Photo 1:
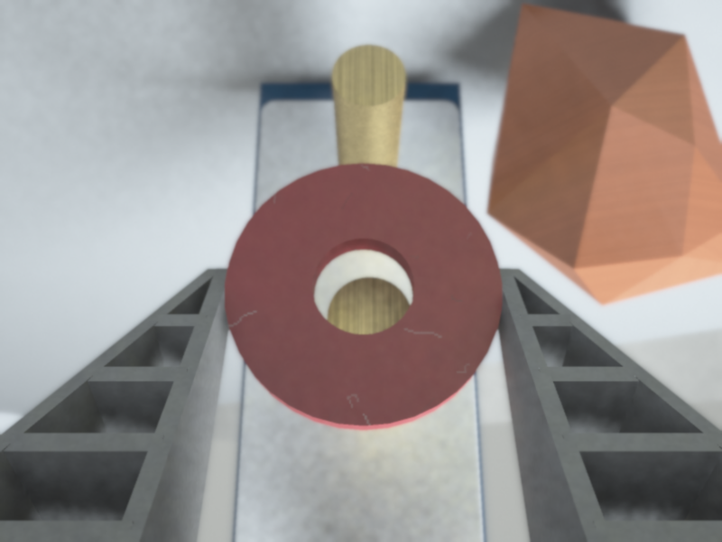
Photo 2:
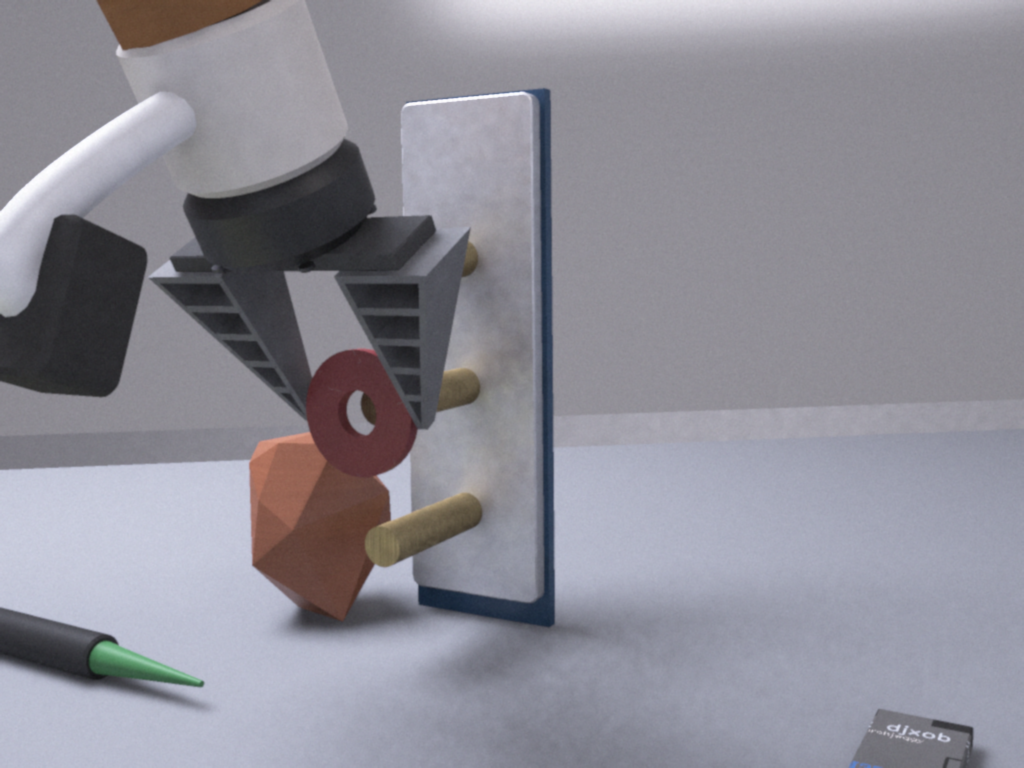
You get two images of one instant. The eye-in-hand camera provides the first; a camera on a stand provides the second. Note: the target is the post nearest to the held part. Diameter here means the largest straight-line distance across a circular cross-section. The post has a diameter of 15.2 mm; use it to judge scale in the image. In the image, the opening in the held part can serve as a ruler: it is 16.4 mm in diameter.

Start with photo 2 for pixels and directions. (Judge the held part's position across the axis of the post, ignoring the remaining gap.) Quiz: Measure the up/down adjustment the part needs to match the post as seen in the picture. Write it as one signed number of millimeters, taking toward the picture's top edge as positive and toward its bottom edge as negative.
+1.2 mm
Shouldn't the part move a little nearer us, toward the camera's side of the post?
No
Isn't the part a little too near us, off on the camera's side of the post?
Yes
